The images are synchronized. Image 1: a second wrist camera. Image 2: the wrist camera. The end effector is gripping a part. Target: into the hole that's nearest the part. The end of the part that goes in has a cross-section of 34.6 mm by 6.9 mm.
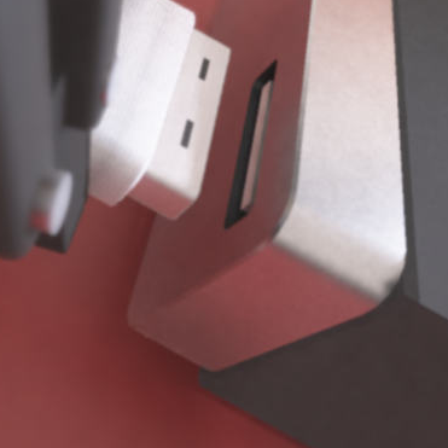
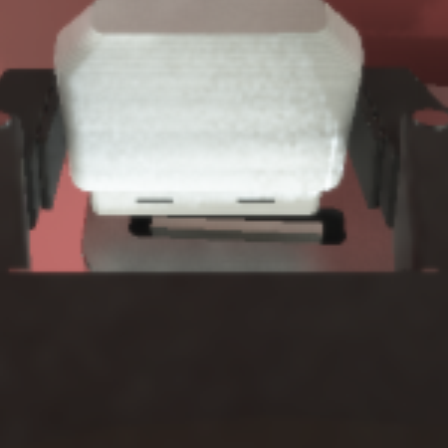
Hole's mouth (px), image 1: [252, 136]
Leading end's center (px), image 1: [204, 125]
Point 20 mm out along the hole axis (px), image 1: [141, 74]
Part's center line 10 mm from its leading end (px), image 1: [146, 93]
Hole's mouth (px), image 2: [236, 222]
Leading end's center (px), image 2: [204, 197]
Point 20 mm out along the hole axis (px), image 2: [241, 142]
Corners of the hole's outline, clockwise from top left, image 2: [131, 200], [343, 208], [346, 245], [127, 236]
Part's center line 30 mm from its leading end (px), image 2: [207, 59]
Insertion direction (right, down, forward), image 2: [0.02, 0.69, 0.73]
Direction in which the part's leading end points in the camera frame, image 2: [0.02, 0.69, 0.73]
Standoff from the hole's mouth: 8.7 mm
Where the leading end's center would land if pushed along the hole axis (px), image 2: [204, 229]
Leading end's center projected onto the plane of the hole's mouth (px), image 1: [255, 154]

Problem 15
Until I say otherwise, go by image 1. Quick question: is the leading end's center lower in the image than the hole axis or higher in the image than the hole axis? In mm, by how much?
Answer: Lower, 2.1 mm

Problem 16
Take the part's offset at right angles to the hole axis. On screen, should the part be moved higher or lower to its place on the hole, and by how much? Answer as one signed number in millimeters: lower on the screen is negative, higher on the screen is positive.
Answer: +2.1 mm

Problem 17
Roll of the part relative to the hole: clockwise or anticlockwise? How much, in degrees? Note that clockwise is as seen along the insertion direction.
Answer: Anticlockwise, 3 degrees

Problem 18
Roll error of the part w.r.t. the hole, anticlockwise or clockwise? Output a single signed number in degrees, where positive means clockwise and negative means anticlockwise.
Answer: -3

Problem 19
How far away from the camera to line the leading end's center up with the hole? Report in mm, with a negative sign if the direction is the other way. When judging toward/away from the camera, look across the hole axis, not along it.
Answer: 5.1

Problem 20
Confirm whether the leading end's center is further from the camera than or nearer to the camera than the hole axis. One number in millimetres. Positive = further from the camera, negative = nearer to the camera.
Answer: -5.1

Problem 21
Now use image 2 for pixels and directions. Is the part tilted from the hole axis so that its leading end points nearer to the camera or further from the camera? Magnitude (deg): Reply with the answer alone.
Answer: 0 degrees

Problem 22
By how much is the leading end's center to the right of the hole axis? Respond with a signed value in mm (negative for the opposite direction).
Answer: -5.2

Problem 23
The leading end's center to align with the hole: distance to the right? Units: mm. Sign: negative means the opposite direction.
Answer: 5.2
